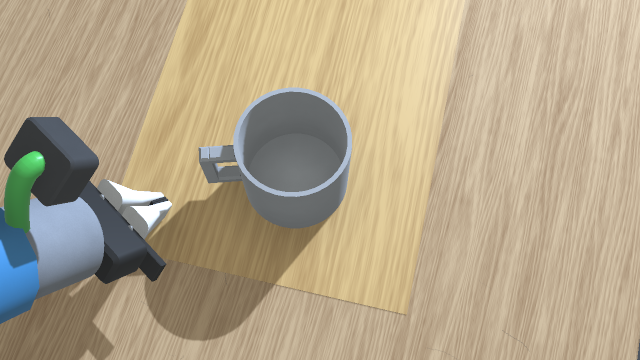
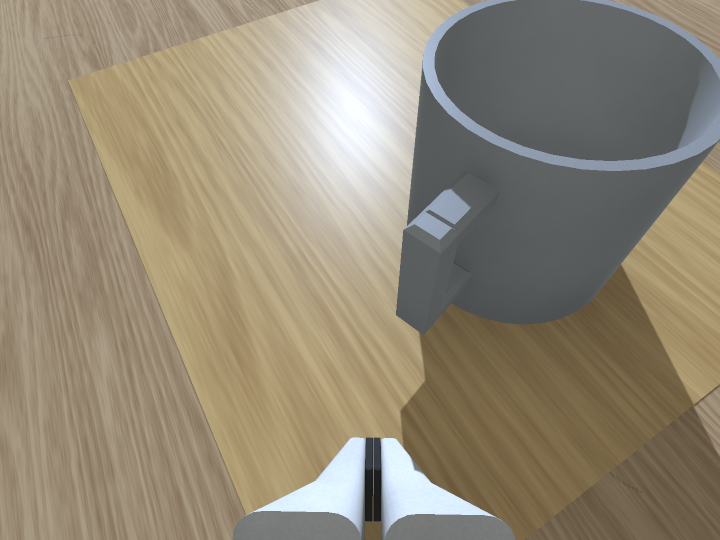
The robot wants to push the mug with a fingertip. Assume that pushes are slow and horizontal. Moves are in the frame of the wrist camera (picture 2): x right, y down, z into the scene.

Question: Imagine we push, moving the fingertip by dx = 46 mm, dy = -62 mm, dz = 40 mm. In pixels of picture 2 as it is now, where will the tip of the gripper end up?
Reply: (482, 265)

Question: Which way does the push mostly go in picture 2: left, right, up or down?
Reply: up

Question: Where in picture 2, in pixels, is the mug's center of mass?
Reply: (518, 190)

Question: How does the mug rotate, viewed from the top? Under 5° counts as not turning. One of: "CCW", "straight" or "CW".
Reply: straight

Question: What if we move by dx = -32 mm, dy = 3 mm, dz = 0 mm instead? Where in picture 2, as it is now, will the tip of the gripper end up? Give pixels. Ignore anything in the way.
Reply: (272, 471)
